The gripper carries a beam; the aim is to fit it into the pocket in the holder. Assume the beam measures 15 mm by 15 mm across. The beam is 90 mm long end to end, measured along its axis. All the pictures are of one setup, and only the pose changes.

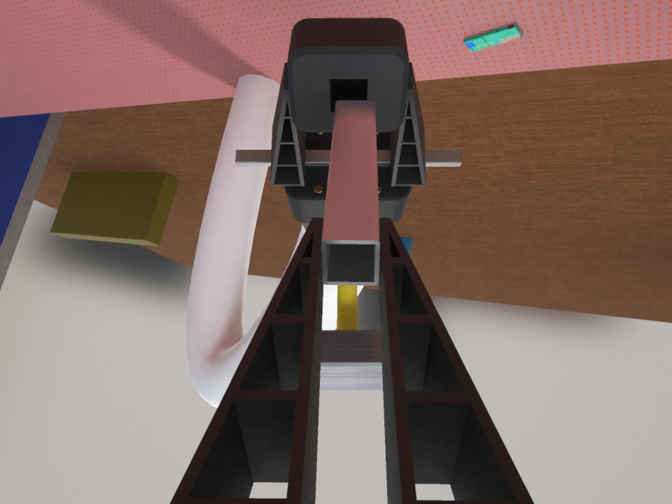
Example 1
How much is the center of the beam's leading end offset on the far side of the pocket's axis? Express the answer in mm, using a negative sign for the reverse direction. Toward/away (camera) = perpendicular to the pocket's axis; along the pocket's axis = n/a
-3.5
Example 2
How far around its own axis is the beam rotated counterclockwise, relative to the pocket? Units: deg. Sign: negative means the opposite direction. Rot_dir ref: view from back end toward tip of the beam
0
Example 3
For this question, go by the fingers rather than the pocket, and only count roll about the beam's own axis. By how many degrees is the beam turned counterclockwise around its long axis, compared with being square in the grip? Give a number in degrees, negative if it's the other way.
0
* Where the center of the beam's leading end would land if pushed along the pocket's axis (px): [354, 88]

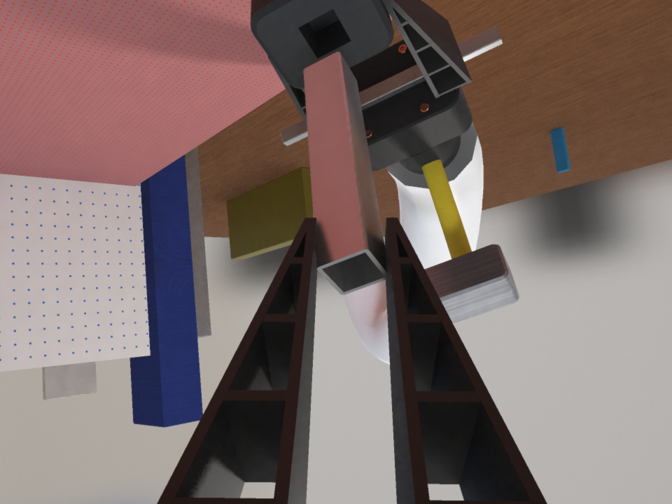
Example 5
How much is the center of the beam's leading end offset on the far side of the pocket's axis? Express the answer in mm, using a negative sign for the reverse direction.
0.0
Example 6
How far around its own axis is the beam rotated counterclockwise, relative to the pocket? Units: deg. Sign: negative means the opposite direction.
0
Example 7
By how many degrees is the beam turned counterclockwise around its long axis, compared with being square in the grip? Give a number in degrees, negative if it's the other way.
27
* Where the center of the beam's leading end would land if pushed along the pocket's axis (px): [325, 34]

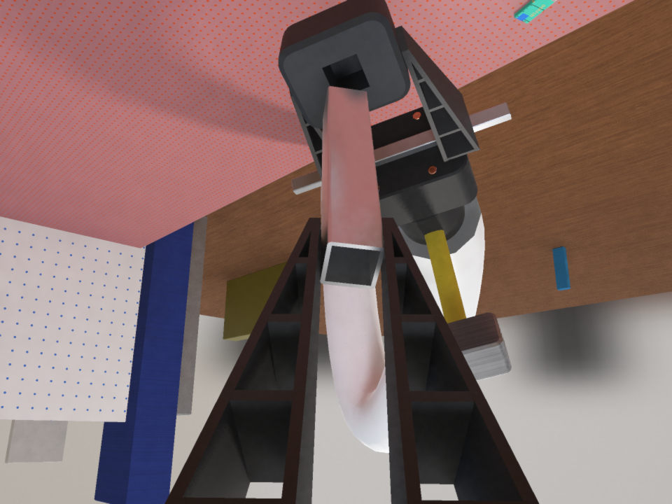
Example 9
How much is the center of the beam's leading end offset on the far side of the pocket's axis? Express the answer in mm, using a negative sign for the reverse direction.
-1.6
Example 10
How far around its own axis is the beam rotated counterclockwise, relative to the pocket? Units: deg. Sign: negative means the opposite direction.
-32
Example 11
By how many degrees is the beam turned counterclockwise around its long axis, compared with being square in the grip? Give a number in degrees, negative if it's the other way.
-10
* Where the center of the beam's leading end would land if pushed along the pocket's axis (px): [344, 73]
